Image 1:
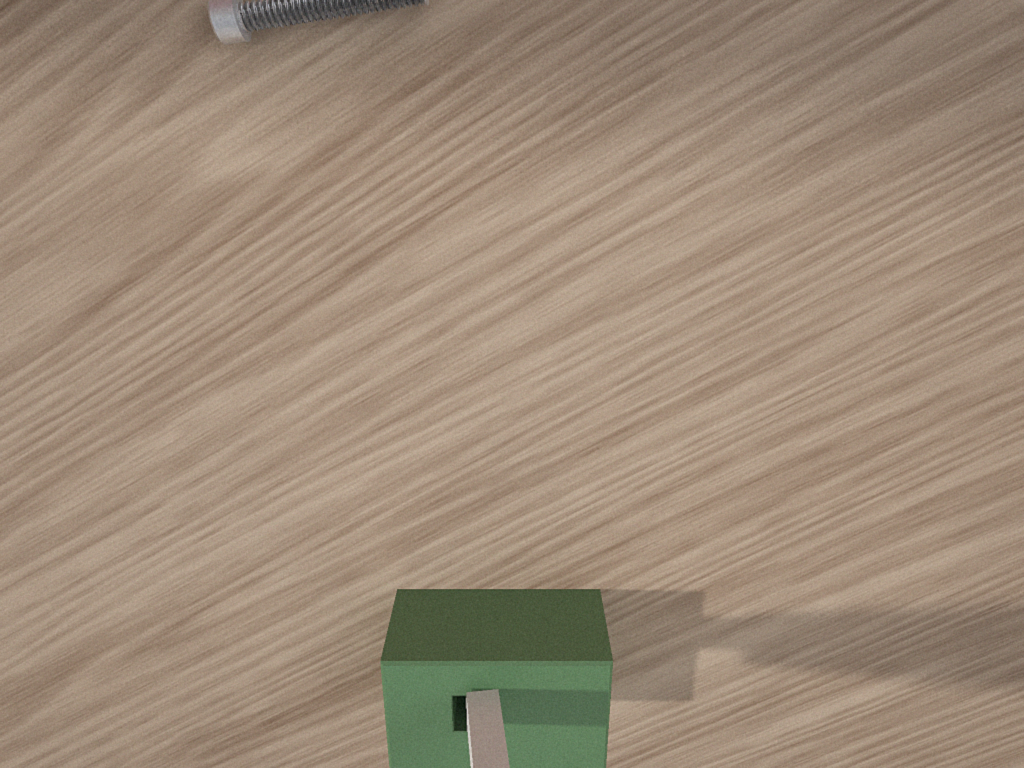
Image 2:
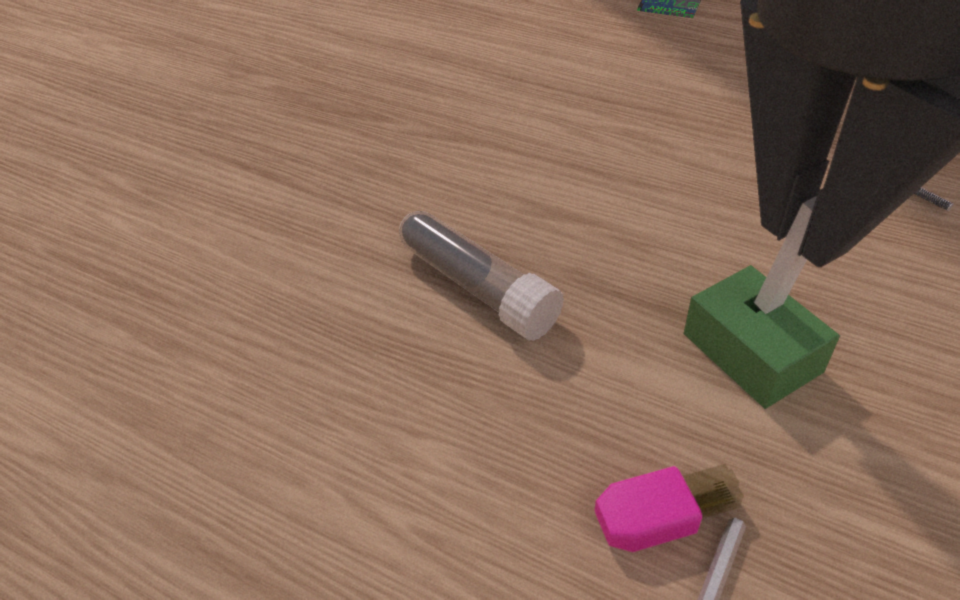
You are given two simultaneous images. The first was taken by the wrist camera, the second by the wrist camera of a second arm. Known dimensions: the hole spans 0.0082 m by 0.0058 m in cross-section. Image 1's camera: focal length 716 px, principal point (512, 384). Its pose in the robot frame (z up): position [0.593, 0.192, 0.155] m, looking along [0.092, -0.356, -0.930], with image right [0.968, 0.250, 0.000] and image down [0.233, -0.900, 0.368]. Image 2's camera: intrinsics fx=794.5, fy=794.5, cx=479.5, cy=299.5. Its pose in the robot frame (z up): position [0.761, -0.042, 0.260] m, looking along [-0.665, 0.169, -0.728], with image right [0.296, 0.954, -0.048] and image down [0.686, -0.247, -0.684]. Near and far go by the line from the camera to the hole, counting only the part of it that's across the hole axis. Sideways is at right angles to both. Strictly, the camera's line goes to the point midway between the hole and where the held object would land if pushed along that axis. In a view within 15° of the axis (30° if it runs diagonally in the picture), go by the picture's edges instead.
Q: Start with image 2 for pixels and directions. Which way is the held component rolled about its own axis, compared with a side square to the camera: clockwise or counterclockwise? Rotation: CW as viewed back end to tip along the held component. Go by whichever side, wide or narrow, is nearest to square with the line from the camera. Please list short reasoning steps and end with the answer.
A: Across its tip, its midline runs from (762, 297) to (774, 309)
Square to the camera, that would run from (760, 299) to (776, 306)
So it's rolled about 26° clockwise
Final answer: clockwise

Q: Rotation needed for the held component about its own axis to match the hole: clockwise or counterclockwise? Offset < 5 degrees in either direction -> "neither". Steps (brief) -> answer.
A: Across its tip, its midline runs from (762, 297) to (774, 309)
Matched to the hole, that would run from (762, 297) to (774, 309)
So it's rolled about 0°
Final answer: neither

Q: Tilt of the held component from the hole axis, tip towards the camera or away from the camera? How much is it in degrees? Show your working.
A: Tip at (768, 303)
30 mm back along its center line: (798, 245)
If it were straight, that would be at (789, 237)
The difference has a component of 4.7 px towards the camera
At about 2.13 px/mm, that's 4.7 / 2.13 = 2.2 mm
Its back end leans asin(2.2 / 30) = 4° that way, so its tip points away from the camera
Final answer: away, 4 degrees
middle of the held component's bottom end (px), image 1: (482, 708)
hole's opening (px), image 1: (469, 714)
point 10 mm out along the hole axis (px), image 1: (466, 763)
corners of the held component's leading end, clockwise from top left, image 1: (466, 692), (498, 689), (498, 723), (467, 727)
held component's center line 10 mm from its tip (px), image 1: (488, 756)
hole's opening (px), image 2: (758, 302)
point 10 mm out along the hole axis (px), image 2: (765, 281)
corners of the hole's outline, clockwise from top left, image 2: (743, 302), (761, 292), (774, 302), (756, 312)
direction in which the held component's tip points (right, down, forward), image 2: [-0.02, 0.60, 0.80]
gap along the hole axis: 0.5 mm
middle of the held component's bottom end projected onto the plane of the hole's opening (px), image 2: (768, 304)
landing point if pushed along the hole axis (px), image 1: (482, 705)
